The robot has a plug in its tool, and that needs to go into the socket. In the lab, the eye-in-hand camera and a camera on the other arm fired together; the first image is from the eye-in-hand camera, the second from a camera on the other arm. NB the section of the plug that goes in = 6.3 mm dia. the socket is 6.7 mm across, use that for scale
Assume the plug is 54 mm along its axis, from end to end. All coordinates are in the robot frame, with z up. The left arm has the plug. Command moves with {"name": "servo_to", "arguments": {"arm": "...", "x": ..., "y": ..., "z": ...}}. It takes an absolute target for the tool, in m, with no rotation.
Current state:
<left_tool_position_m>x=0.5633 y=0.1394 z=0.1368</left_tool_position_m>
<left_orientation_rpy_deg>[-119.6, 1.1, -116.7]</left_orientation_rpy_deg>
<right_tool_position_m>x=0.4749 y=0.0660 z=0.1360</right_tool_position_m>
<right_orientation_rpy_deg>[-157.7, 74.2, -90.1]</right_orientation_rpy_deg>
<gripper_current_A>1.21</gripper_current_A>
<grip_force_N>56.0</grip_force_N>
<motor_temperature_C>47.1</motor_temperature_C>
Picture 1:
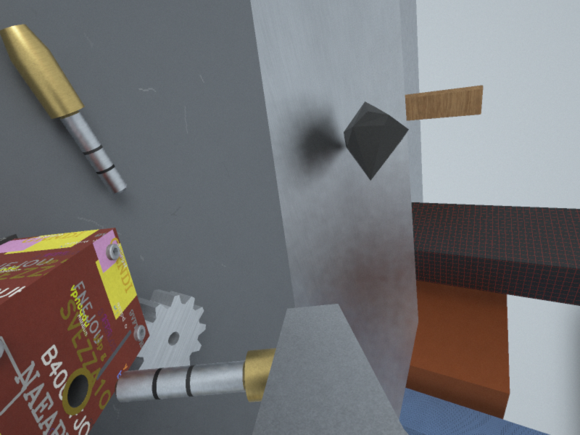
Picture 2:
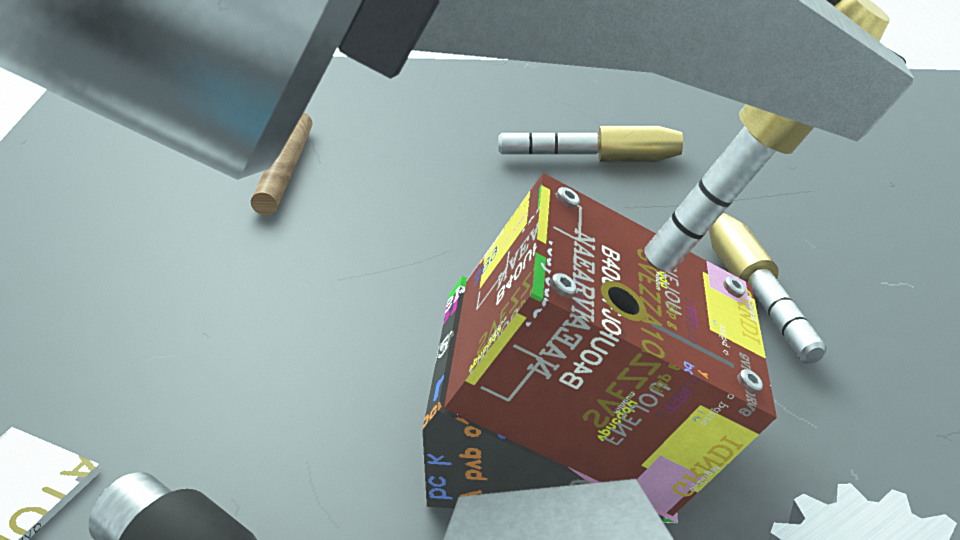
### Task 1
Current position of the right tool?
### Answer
x=0.4749 y=0.0660 z=0.1360
